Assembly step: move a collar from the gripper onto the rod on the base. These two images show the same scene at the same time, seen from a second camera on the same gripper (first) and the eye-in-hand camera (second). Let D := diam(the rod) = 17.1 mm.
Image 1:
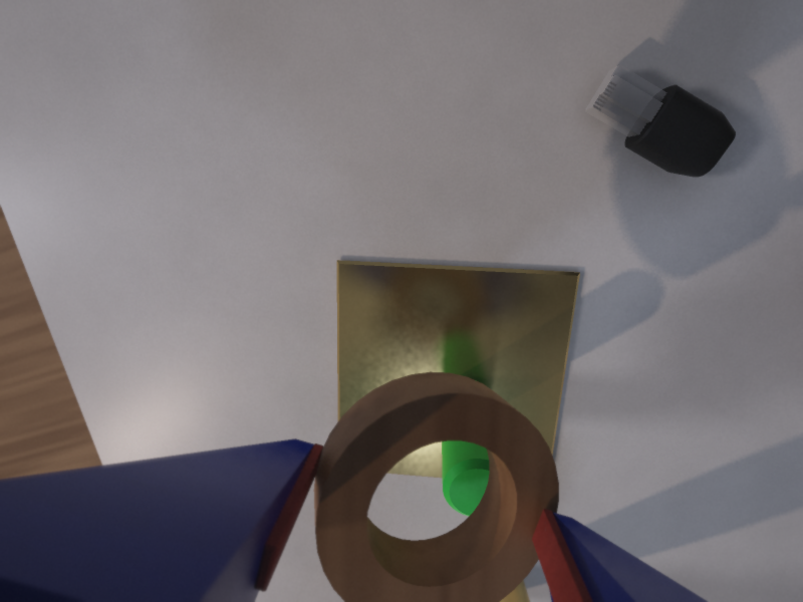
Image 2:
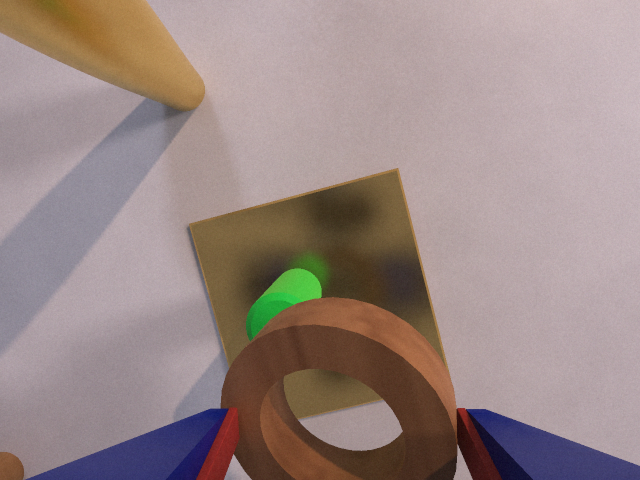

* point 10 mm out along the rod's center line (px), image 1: [482, 525]
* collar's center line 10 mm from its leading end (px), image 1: [441, 507]
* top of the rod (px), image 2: [278, 328]
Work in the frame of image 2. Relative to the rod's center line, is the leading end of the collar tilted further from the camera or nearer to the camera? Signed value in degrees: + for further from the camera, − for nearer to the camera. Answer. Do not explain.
-15
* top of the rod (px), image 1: [477, 493]
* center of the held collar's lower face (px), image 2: [344, 395]
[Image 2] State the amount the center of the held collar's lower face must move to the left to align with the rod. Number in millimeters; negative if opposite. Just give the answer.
18
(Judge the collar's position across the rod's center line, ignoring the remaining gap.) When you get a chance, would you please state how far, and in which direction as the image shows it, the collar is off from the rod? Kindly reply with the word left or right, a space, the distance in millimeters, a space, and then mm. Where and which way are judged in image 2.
right 18 mm
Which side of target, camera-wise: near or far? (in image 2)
Far.
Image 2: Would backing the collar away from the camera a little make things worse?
Yes
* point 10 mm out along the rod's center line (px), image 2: [271, 340]
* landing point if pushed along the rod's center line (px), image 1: [427, 438]
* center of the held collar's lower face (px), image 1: [426, 477]
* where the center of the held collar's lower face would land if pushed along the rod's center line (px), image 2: [343, 370]
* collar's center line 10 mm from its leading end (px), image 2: [332, 427]
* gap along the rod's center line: 14 mm
